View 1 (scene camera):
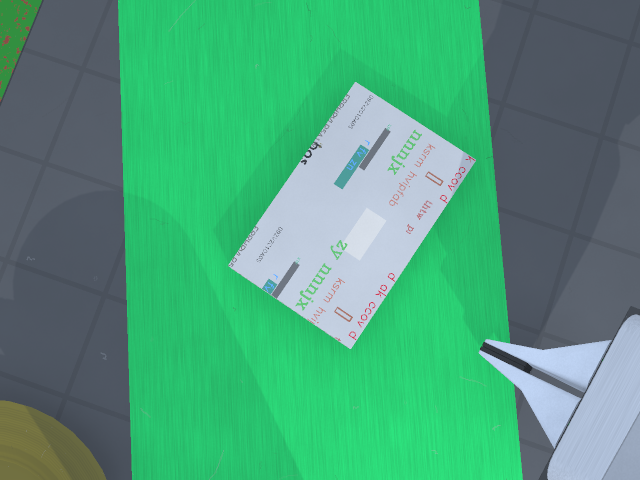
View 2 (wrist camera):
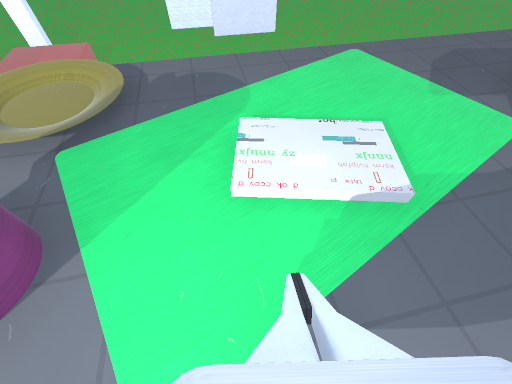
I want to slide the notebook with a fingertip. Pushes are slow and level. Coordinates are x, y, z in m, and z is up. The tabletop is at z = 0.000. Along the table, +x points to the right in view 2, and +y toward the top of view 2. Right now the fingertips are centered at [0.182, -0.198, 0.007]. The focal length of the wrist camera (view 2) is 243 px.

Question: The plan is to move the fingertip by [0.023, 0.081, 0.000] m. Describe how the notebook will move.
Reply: It slides along with almost no turn.

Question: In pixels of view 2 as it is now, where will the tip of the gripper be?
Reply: [314, 171]

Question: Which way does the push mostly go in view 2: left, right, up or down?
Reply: up

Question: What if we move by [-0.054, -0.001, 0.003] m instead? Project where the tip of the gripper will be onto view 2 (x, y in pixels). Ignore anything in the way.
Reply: [195, 278]

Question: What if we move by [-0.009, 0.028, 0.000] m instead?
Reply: [276, 233]

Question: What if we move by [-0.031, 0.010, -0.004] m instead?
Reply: [238, 264]

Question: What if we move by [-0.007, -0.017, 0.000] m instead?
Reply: [283, 314]
